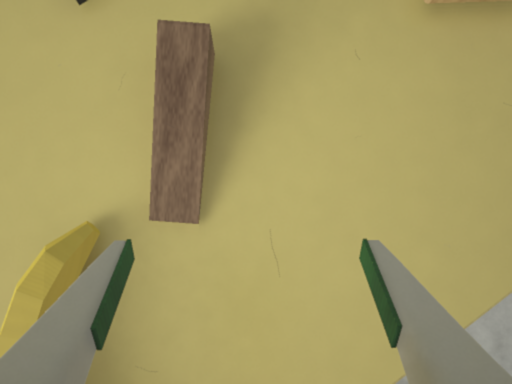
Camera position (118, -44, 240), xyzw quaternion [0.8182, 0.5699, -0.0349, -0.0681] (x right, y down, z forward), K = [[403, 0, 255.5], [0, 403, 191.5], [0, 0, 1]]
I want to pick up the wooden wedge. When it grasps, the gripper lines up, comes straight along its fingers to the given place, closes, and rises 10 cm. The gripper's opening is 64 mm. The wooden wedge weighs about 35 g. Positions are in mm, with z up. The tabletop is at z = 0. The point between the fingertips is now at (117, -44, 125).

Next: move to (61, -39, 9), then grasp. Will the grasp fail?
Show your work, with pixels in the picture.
Open fingertips: (167, 158) and (276, 158)
Their height above the table: 9 mm
Way in: a finger hits the wooden wedge at (165, 168).
Answer: Yes.

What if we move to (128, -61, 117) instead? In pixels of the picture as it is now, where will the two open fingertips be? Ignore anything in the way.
(96, 304) and (313, 303)

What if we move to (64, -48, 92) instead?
(104, 123) and (273, 124)

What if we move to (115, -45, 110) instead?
(143, 244) and (343, 244)

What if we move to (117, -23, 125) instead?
(205, 222) and (428, 222)
